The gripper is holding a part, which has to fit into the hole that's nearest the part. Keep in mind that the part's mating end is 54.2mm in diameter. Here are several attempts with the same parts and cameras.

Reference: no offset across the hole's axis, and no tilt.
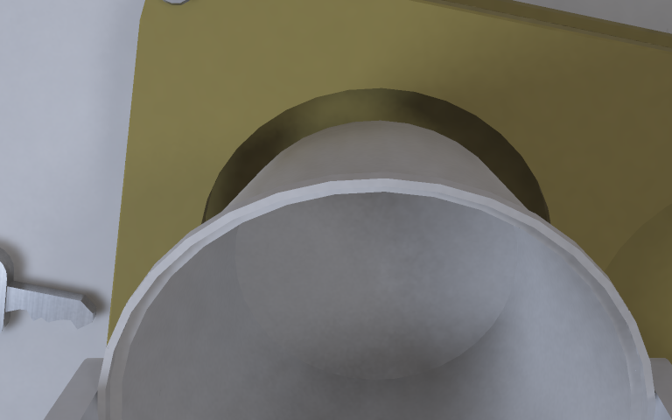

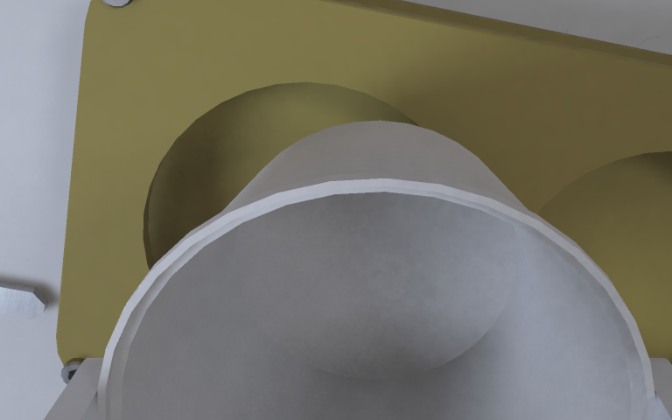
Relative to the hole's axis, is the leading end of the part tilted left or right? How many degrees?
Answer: right, 3°

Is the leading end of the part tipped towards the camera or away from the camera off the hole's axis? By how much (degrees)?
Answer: towards, 2°

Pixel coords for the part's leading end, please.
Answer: (376, 259)

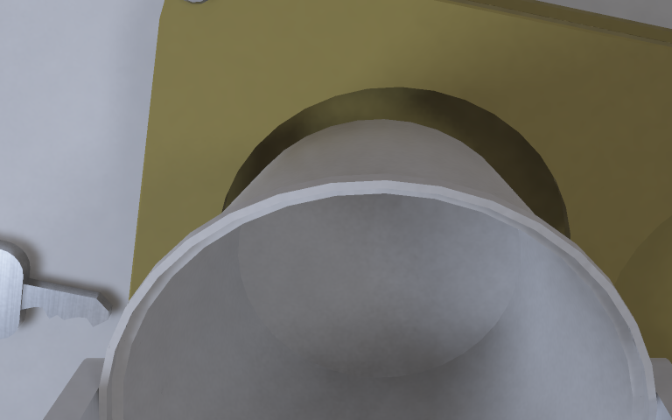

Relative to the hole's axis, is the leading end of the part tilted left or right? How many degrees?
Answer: 0°

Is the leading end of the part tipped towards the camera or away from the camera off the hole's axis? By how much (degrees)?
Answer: 0°

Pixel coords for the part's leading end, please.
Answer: (379, 257)

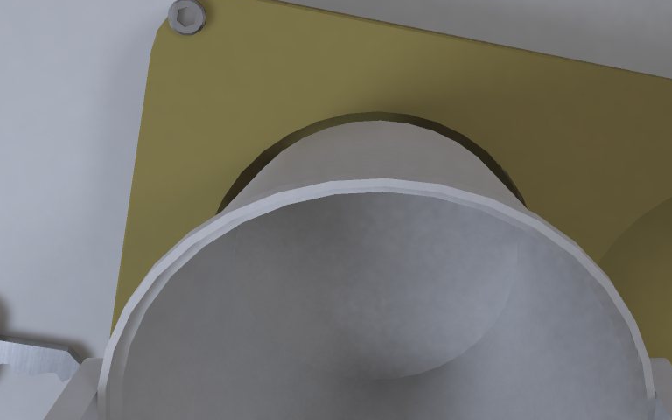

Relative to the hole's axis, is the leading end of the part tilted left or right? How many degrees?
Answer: right, 8°

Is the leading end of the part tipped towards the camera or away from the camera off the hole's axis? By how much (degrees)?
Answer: towards, 7°

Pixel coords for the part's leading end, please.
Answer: (376, 259)

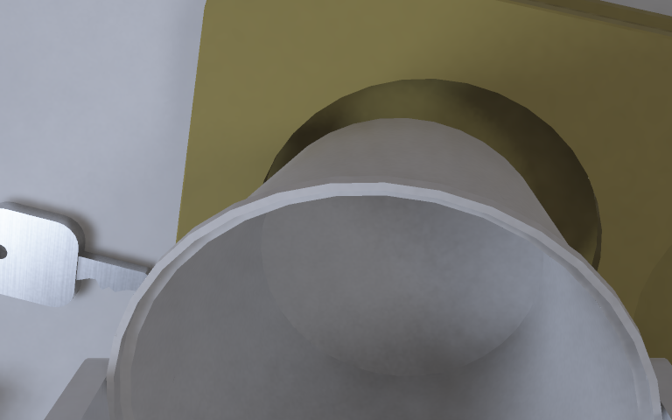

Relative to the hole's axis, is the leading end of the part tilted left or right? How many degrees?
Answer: 0°

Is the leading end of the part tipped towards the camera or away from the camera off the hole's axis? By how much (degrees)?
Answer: 0°

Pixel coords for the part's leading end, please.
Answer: (400, 256)

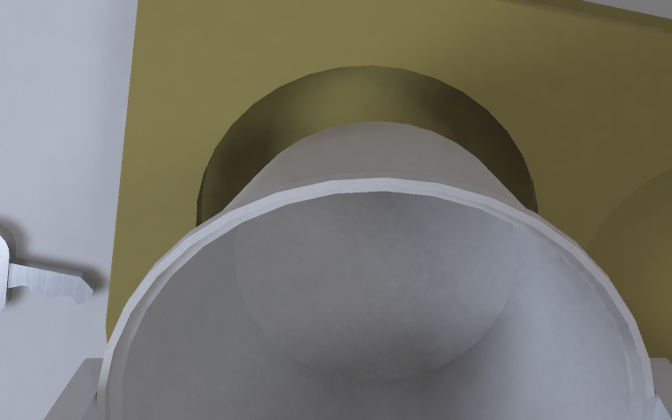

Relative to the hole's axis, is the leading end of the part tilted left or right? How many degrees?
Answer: 0°

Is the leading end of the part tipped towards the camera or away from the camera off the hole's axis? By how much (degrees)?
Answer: 0°

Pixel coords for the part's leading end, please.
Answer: (375, 259)

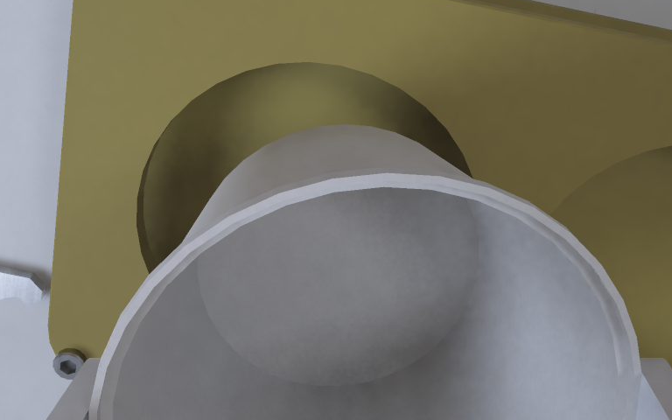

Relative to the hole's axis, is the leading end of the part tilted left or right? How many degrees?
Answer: left, 8°

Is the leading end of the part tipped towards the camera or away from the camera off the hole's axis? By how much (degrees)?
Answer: away, 1°

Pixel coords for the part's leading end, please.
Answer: (341, 263)

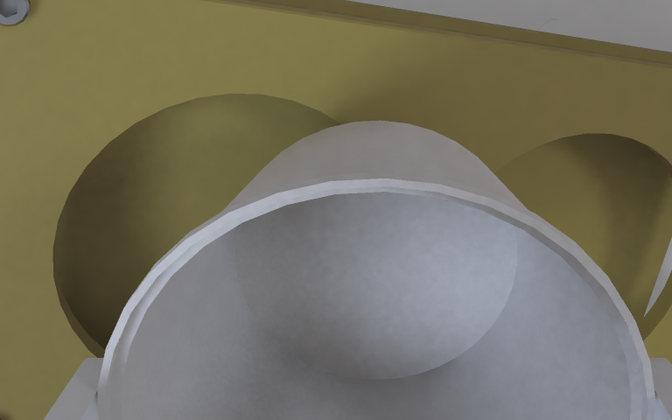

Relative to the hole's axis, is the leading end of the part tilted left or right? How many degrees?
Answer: right, 15°

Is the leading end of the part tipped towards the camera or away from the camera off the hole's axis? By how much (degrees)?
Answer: away, 7°

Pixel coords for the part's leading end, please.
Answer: (376, 259)
